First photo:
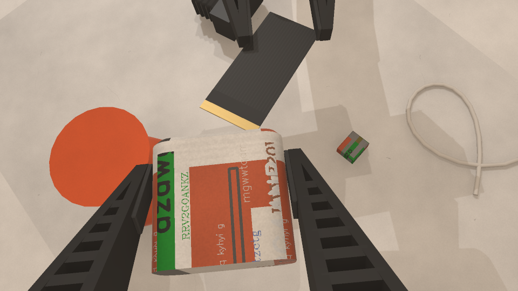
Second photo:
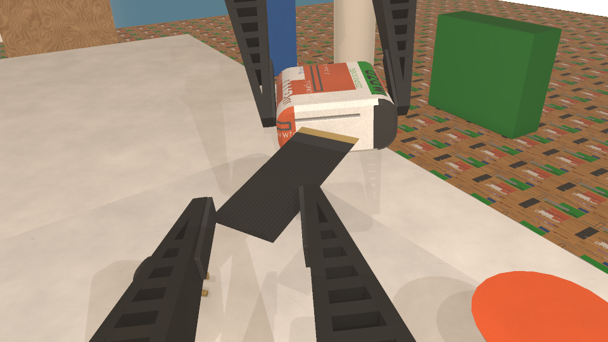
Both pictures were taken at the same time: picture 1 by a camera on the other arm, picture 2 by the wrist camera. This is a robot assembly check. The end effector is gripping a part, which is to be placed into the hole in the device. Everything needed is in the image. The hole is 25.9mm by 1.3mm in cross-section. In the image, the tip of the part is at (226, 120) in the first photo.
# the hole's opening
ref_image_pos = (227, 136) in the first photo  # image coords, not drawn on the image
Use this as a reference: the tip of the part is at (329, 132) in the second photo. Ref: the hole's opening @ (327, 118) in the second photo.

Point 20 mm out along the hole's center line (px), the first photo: (224, 89)
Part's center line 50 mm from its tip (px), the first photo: (286, 34)
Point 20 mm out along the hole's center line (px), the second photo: (332, 142)
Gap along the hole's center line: 8 mm
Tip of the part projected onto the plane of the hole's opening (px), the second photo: (327, 124)
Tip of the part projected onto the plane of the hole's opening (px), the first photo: (227, 138)
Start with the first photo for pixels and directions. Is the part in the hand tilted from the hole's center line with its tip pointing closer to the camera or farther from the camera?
Closer
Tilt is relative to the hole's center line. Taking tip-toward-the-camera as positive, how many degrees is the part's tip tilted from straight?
3 degrees
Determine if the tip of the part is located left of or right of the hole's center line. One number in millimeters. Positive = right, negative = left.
0
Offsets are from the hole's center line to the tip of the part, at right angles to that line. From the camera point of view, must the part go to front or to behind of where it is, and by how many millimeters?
To front, 3 mm
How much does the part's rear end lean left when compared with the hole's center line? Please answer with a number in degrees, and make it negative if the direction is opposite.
-35
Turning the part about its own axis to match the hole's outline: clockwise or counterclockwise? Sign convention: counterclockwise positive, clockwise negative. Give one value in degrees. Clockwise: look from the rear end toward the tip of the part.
-2
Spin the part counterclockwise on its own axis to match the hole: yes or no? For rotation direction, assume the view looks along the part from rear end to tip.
No
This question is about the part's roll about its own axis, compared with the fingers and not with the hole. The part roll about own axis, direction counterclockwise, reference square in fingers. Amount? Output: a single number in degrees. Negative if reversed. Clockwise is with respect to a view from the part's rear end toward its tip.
2
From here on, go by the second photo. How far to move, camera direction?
3 mm toward the camera.
